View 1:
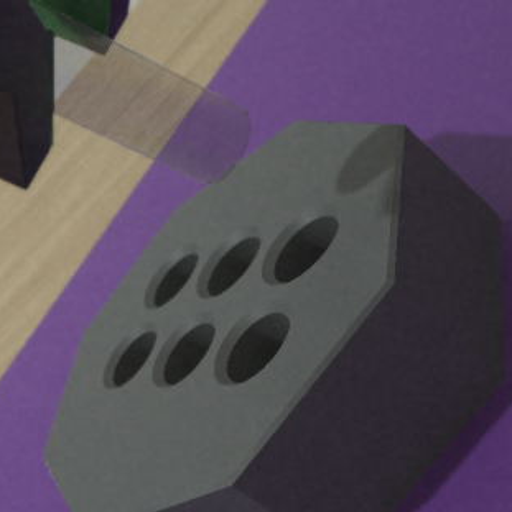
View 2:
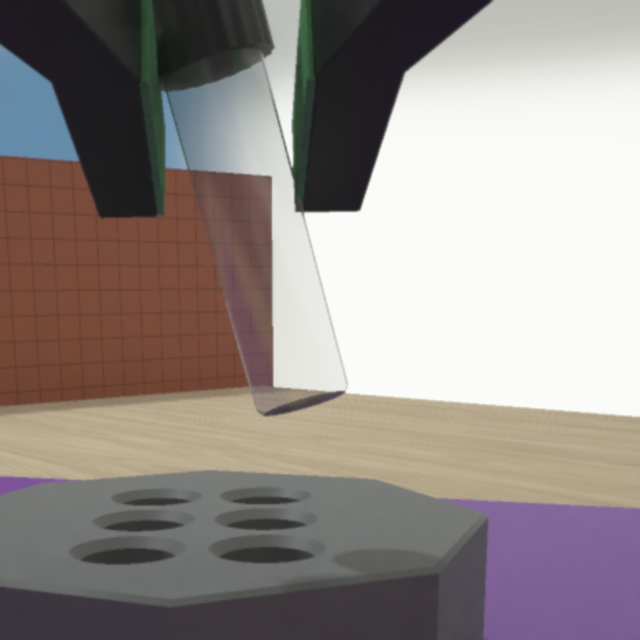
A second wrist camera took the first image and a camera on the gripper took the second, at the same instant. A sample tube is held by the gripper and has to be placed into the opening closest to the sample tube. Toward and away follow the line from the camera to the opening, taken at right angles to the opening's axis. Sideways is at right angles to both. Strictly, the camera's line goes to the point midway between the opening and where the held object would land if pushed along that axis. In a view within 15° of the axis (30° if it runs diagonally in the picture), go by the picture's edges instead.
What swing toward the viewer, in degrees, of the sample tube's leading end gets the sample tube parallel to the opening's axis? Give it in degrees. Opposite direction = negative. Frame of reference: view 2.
1
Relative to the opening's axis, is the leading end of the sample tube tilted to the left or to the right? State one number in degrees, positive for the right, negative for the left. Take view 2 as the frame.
15
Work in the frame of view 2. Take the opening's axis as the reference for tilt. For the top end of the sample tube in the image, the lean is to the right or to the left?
left
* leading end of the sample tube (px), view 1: (226, 147)
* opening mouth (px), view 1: (299, 244)
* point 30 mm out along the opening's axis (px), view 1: (181, 145)
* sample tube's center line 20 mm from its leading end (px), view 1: (133, 101)
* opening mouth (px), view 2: (266, 548)
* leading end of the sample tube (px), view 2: (303, 403)
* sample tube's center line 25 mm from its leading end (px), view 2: (258, 235)
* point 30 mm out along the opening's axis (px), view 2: (264, 350)
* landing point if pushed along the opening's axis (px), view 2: (304, 547)
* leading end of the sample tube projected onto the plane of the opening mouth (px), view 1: (310, 219)
